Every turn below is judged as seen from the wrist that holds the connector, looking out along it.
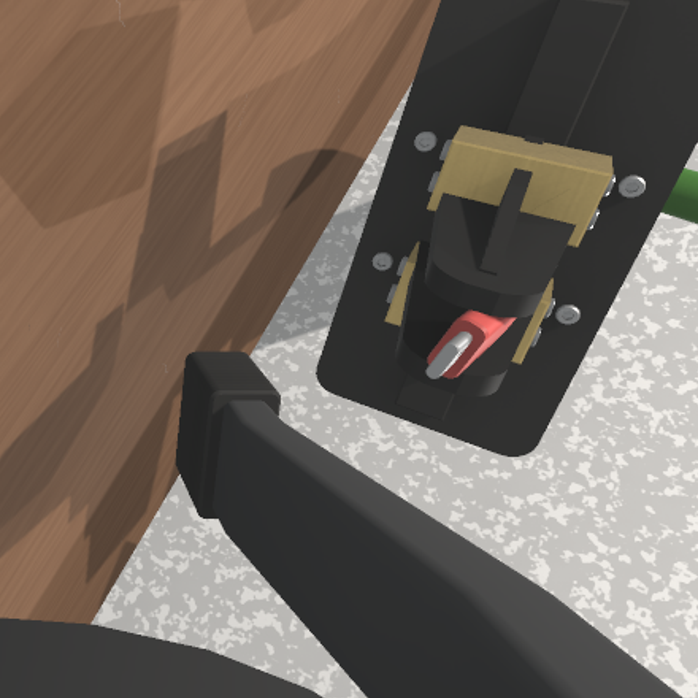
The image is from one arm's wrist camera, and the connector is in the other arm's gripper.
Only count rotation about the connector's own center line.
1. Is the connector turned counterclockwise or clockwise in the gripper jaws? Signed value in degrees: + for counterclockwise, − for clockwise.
12
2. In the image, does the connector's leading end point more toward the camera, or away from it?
toward
